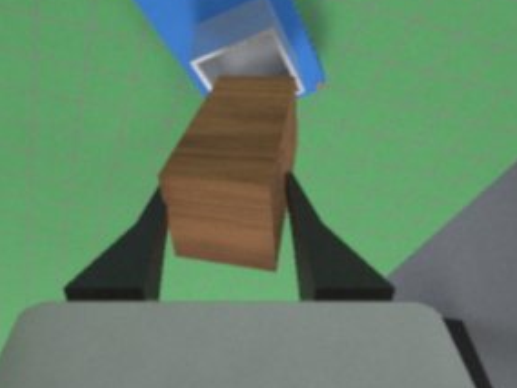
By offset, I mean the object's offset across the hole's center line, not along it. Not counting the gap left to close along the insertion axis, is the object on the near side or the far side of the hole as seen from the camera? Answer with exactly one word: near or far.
far
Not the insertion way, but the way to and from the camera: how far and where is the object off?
4.8 mm too far from the camera
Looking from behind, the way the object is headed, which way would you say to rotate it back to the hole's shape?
Counterclockwise.
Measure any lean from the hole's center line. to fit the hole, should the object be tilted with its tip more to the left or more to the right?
left
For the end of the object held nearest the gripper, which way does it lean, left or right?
left
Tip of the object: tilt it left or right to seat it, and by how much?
Left by 14°
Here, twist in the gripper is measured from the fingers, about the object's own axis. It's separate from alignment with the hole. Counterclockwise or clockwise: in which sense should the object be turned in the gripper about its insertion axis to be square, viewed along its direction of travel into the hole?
Clockwise
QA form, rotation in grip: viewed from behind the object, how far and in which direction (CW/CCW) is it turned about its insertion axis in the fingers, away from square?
6° CCW
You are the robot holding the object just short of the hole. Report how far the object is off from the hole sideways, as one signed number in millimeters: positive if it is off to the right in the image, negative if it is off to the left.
+3.1 mm
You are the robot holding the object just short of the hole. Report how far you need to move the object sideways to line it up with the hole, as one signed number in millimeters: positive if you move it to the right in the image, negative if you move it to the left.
-3.1 mm
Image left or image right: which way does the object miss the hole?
Image right
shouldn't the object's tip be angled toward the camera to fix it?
yes
